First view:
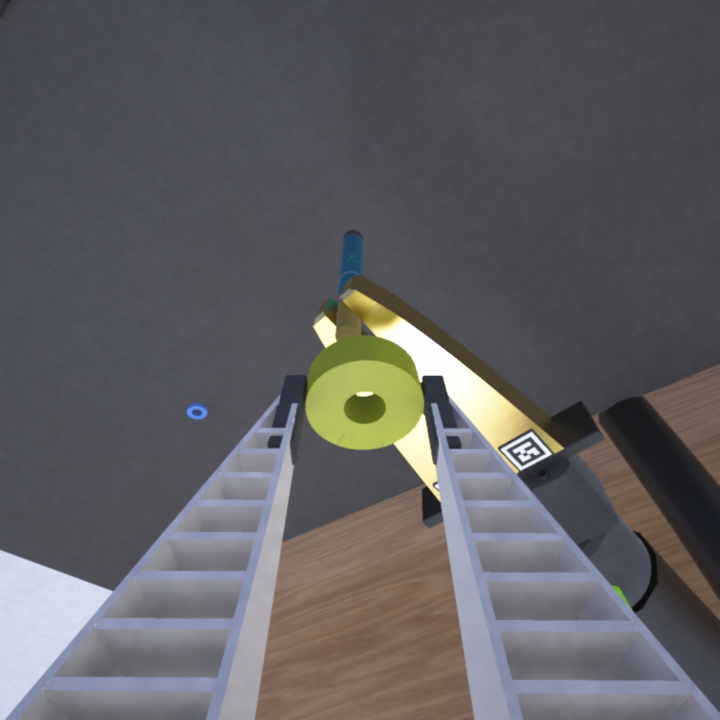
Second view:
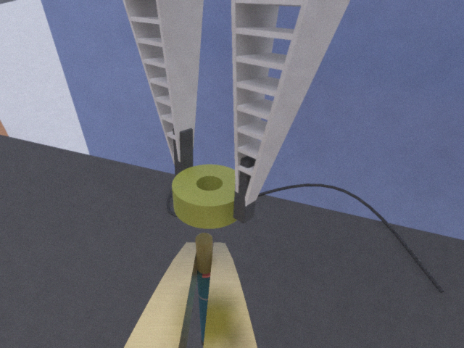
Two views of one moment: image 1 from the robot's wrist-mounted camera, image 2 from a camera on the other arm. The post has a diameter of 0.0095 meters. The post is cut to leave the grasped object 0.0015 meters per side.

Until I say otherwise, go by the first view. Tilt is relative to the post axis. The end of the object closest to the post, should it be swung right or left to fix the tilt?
It should be swung right.
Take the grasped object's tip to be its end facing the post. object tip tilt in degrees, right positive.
-2.1
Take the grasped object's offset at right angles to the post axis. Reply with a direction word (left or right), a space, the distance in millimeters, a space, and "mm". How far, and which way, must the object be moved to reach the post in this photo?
left 5.7 mm
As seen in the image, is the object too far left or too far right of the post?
Too far right
